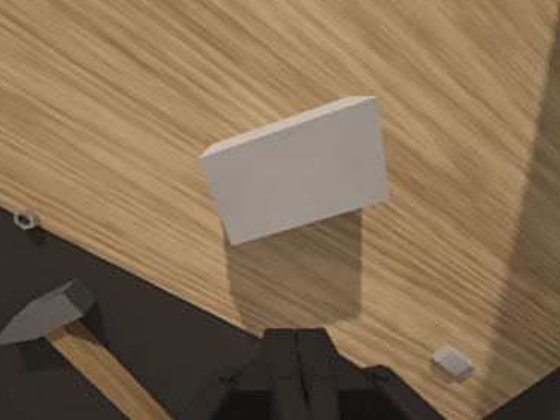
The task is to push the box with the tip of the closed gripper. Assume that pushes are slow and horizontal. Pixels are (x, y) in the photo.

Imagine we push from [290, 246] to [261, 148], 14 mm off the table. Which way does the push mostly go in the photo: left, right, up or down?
up

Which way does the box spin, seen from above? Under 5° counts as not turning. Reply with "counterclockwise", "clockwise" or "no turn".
clockwise
